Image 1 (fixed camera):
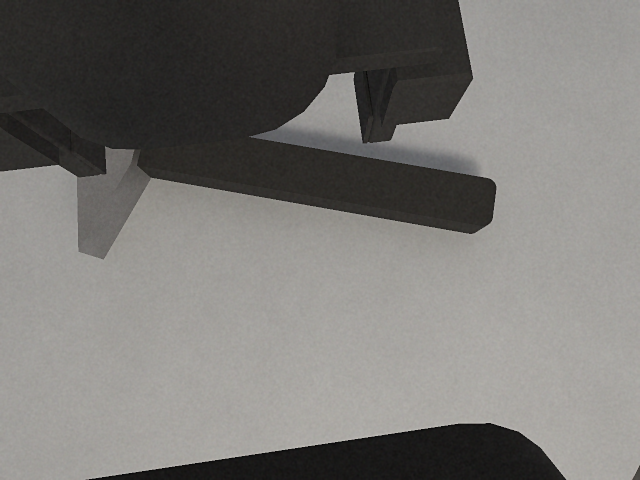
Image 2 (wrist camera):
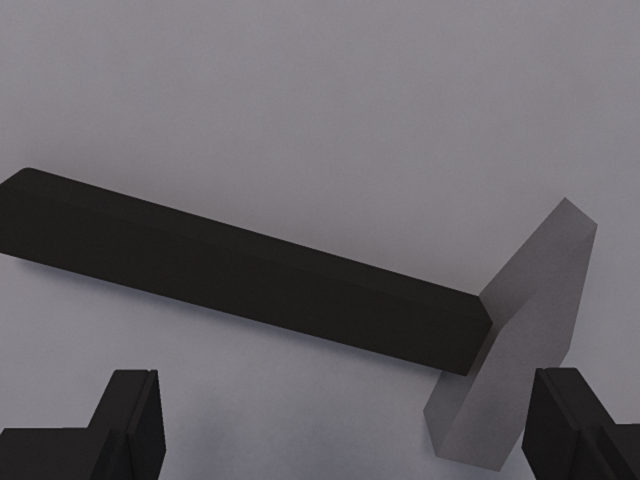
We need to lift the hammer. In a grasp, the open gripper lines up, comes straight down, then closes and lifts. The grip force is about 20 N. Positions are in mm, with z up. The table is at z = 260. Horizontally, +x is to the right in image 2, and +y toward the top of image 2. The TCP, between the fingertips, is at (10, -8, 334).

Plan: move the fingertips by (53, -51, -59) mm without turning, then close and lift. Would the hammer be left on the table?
No.

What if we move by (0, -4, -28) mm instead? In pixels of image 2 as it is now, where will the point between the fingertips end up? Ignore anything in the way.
(339, 352)

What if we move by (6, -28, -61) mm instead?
(351, 356)

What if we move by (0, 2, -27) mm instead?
(339, 334)
